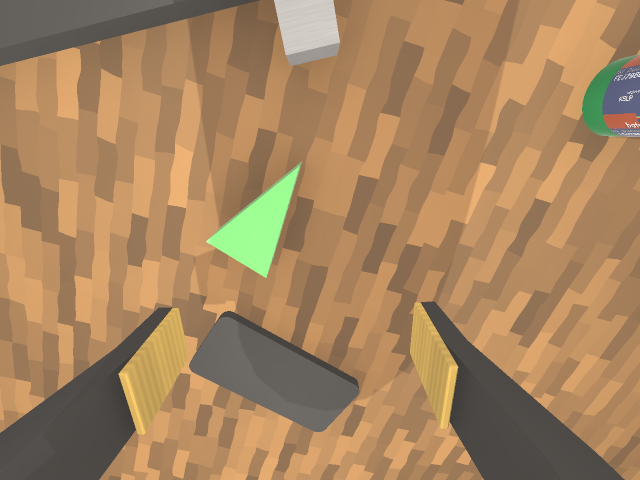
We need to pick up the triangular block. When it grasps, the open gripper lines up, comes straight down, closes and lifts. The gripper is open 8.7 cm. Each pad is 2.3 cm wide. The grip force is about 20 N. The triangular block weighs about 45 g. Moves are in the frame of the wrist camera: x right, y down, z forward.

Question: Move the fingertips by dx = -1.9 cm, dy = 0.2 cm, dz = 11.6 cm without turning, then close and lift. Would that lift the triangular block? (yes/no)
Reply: no

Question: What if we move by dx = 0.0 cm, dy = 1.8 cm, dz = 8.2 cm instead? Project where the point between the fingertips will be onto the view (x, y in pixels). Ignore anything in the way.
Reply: (306, 321)

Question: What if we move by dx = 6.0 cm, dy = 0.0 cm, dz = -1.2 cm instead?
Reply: (470, 340)

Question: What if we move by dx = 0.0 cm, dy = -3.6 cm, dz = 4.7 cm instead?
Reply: (304, 236)

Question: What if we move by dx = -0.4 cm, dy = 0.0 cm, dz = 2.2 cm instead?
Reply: (292, 316)
